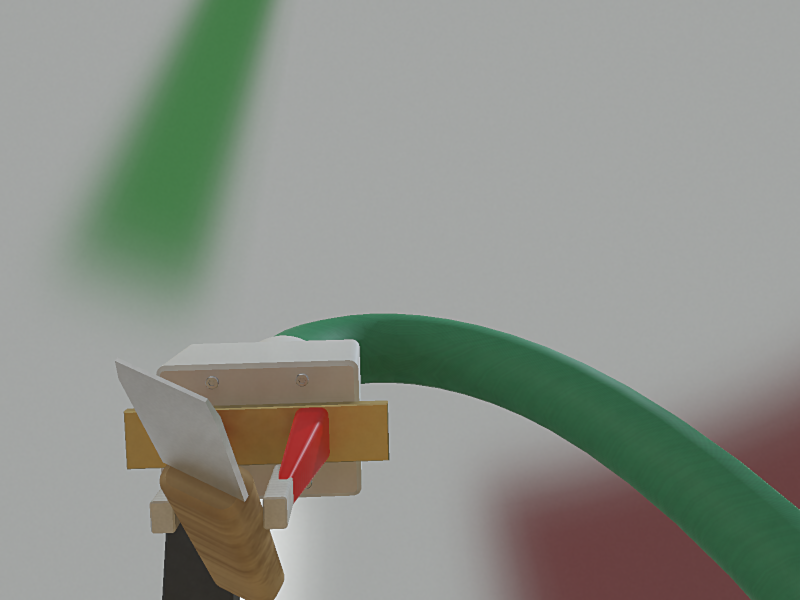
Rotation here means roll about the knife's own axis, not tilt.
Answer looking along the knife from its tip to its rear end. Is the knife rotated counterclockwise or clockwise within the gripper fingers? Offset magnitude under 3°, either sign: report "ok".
clockwise
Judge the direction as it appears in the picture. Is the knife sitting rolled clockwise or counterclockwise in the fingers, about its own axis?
clockwise
